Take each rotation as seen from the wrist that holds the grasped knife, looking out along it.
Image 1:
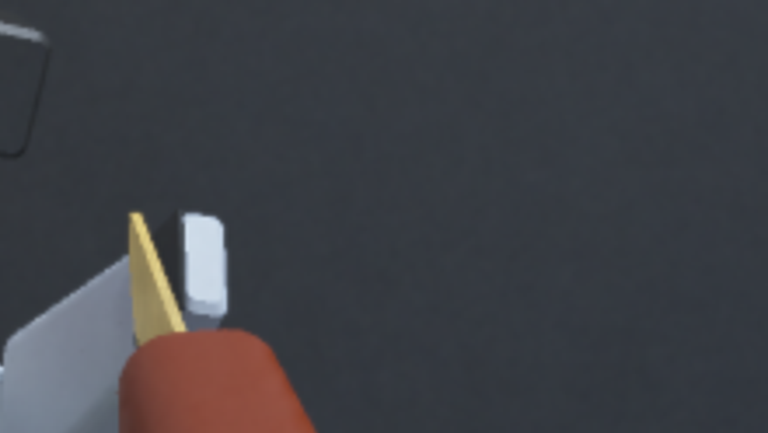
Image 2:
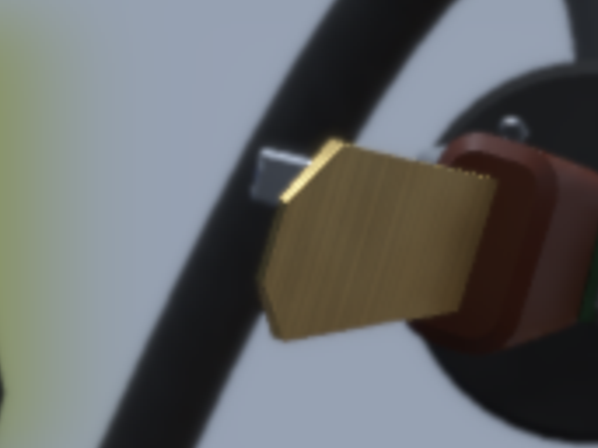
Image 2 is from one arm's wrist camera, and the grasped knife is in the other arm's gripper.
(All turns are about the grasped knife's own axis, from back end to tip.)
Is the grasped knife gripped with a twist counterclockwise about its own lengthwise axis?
yes
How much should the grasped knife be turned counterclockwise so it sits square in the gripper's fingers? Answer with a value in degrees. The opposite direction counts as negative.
-4
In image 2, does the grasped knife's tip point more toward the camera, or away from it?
toward
